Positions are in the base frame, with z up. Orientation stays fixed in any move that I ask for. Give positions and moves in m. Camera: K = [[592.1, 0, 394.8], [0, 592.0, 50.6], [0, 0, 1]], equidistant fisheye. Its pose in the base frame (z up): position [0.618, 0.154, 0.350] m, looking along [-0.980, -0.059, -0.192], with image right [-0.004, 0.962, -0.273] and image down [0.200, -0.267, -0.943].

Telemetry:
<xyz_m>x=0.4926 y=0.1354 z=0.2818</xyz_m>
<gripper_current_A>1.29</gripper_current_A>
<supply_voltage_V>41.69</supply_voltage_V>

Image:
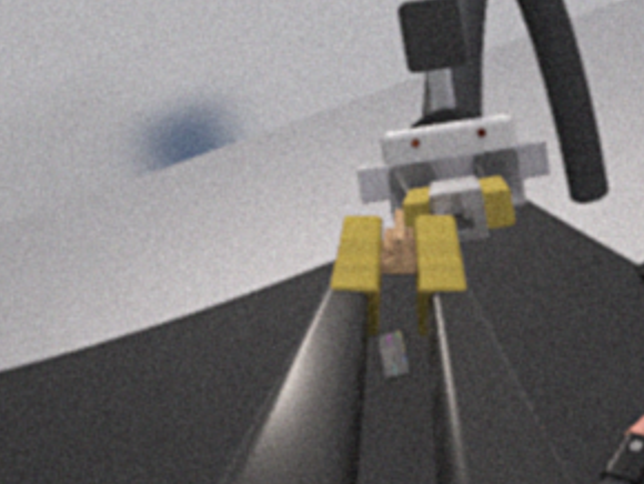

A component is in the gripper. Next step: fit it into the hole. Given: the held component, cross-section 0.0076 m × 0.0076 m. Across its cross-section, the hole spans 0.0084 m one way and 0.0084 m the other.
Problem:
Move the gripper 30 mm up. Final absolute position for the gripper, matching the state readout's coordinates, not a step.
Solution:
x=0.4926 y=0.1354 z=0.3118

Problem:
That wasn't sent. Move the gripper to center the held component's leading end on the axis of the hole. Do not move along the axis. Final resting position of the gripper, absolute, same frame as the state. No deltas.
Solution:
x=0.4937 y=0.1521 z=0.2782

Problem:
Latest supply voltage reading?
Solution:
41.69 V
